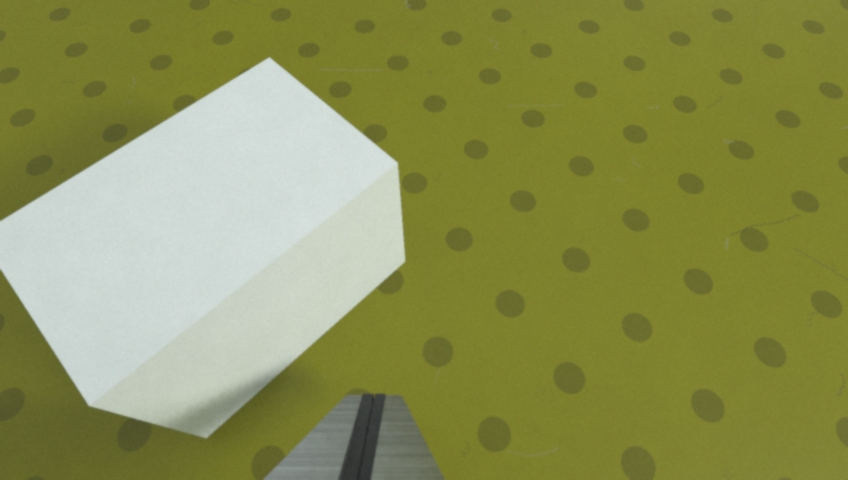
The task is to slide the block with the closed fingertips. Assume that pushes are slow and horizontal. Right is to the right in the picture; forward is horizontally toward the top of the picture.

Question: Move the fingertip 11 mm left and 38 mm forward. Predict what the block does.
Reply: It slides, and turns counterclockwise by about 20° (seen from above).

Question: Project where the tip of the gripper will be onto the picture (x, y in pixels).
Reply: (338, 239)

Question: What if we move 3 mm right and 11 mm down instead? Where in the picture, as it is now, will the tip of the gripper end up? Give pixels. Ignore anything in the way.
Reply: (393, 413)
